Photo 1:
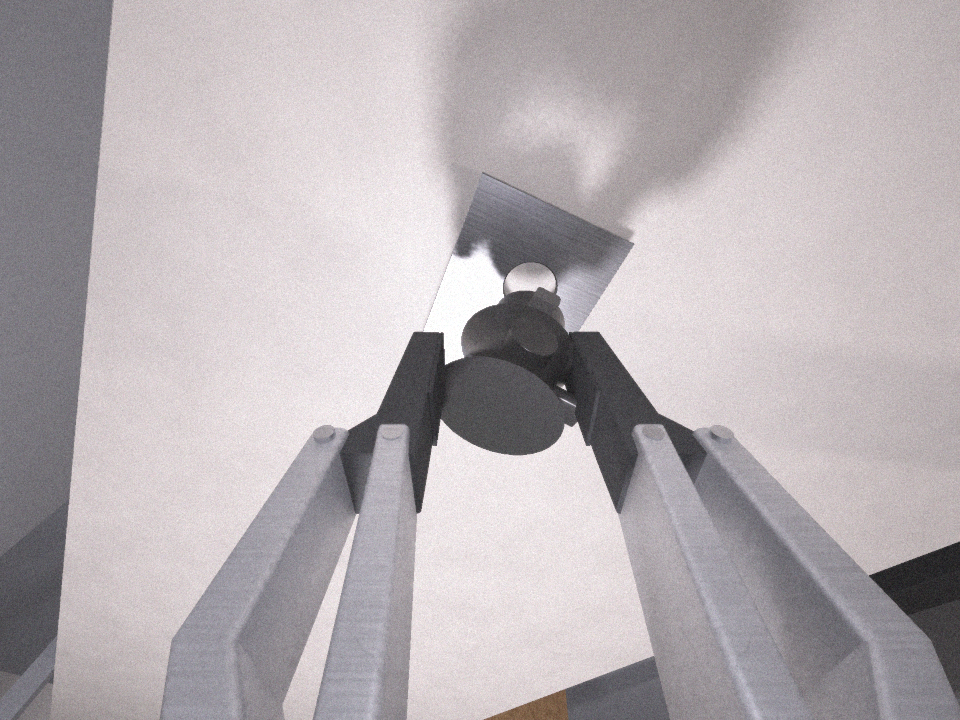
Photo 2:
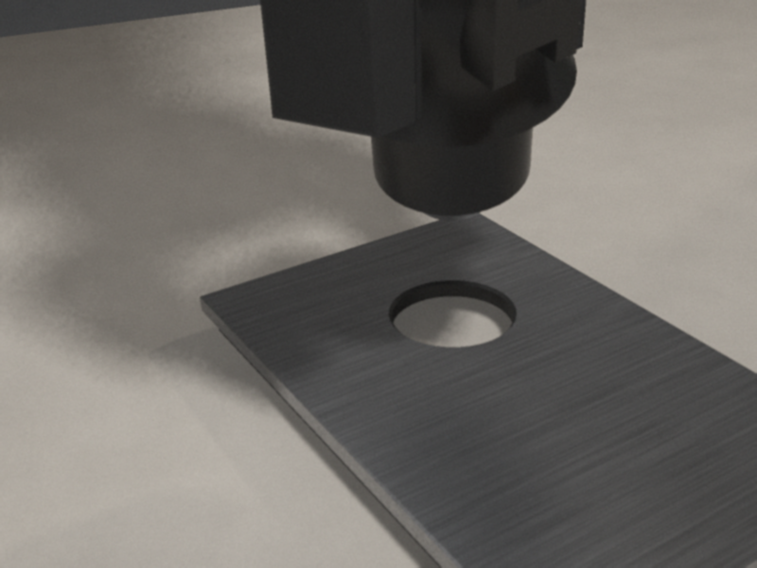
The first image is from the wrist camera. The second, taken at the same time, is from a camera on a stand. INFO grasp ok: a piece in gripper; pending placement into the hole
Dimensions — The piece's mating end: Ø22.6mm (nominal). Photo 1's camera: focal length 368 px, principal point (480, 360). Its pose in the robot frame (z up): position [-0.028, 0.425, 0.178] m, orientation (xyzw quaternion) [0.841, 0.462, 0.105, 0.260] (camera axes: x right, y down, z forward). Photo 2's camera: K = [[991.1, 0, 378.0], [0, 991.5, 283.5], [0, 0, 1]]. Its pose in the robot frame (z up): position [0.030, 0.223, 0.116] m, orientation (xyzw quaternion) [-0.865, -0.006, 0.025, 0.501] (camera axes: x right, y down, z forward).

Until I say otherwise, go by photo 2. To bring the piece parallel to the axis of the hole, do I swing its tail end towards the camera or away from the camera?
away
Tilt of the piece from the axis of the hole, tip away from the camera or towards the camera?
away
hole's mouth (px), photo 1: (529, 288)
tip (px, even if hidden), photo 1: (532, 312)
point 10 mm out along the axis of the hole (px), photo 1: (531, 296)
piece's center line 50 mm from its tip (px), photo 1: (500, 394)
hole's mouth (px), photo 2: (452, 311)
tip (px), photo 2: (451, 194)
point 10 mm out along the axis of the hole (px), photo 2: (452, 269)
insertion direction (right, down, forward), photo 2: [0.04, 0.87, 0.50]
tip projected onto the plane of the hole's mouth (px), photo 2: (452, 312)
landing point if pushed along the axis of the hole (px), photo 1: (529, 288)
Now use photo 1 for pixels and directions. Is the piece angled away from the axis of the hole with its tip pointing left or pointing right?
right
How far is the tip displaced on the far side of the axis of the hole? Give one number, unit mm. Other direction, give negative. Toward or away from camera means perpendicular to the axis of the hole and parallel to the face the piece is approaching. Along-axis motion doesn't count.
0
